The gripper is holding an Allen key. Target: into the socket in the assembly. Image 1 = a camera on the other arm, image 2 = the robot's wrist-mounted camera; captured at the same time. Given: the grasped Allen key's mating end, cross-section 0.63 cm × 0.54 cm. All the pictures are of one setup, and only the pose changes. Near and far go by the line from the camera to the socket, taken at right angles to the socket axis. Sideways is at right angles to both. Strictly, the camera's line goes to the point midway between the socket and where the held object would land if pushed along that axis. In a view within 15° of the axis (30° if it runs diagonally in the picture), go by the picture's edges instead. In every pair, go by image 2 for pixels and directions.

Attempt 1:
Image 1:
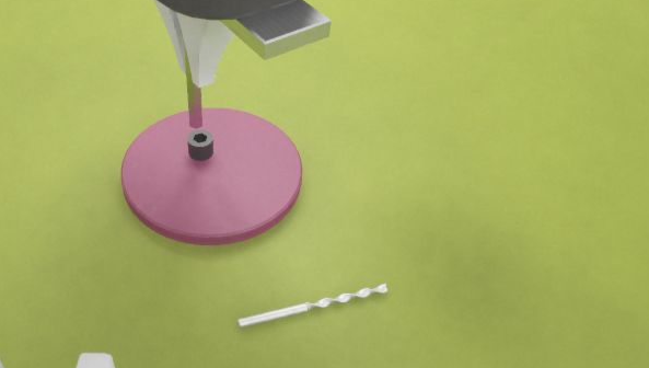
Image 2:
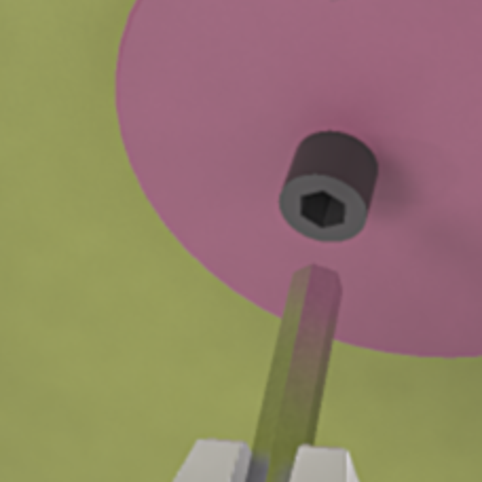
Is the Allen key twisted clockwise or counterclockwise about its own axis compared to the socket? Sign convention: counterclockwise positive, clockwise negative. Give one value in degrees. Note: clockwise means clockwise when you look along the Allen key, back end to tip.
+13

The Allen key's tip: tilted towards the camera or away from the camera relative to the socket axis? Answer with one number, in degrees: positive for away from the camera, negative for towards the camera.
0

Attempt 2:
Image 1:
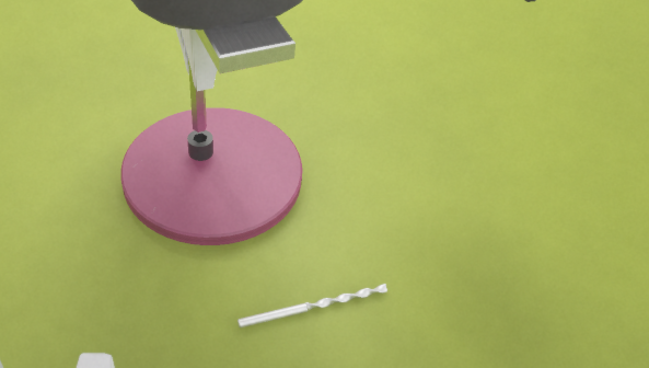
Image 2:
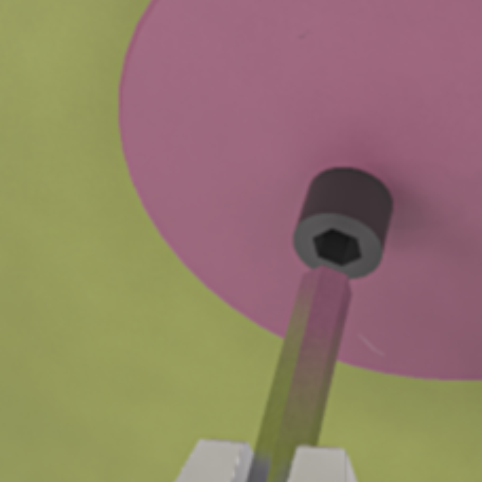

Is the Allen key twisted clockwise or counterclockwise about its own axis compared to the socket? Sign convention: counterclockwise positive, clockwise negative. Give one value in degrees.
0

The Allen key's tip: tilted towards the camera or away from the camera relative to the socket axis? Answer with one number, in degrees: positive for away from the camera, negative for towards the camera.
0

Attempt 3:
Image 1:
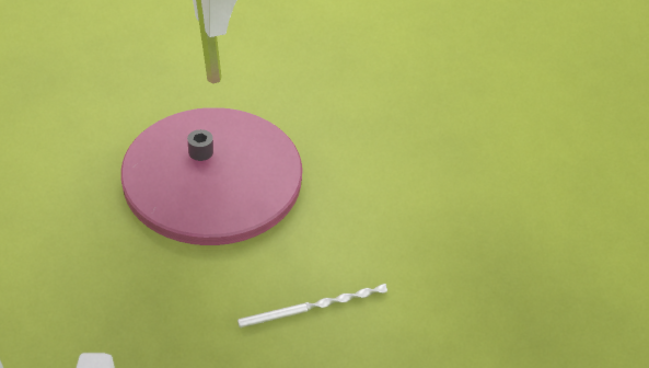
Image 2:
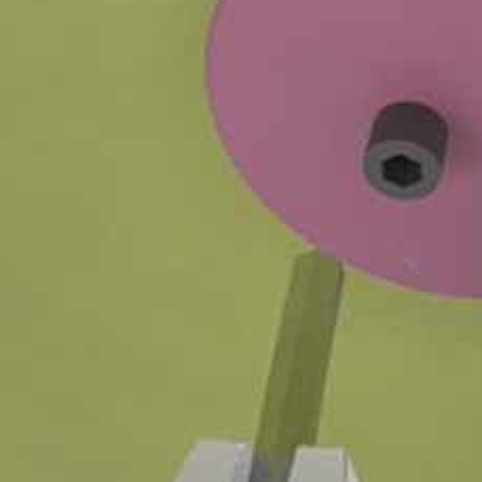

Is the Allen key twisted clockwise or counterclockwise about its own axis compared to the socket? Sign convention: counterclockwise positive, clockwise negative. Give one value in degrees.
0

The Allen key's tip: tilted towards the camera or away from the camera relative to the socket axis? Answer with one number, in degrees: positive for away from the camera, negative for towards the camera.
-5

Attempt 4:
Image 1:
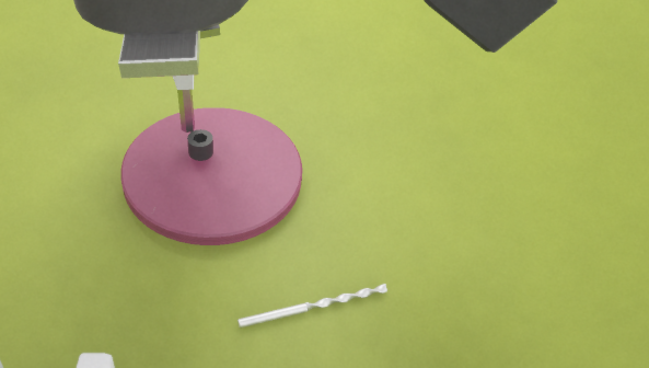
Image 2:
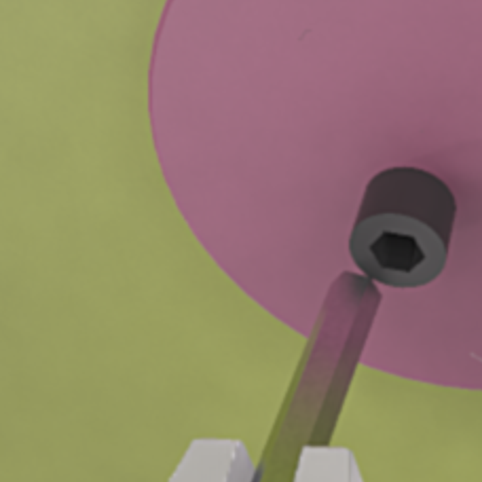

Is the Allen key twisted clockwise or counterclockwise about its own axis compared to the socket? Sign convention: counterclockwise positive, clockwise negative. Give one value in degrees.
0

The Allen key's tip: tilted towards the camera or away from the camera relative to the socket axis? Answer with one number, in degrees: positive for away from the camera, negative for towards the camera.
-3

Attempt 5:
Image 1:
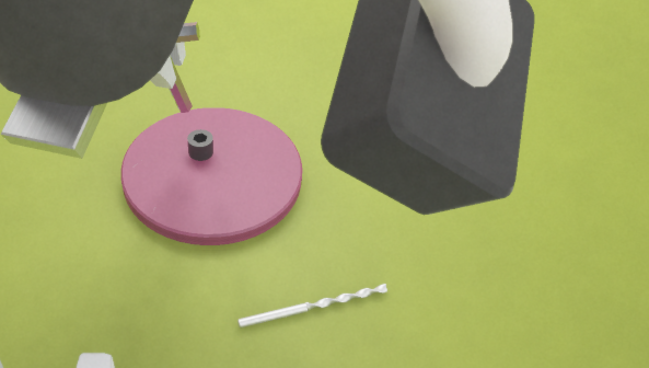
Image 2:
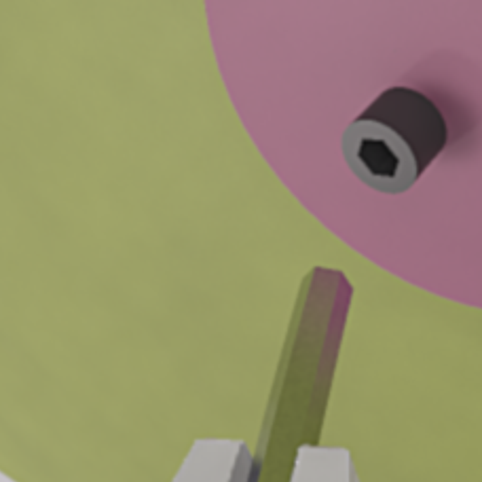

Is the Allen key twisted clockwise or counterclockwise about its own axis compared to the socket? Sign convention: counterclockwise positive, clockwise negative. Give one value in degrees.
-21

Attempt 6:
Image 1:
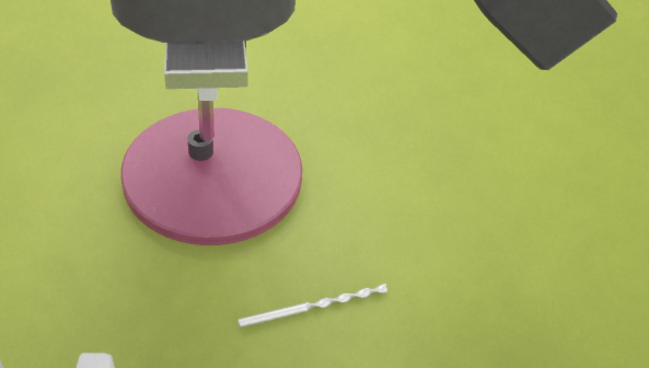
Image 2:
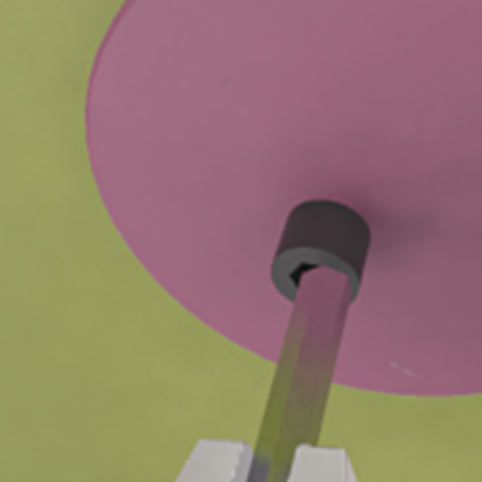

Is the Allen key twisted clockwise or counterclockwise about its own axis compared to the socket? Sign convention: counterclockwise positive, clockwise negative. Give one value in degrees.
-16

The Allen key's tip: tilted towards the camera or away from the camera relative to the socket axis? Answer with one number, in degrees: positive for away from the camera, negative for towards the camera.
0
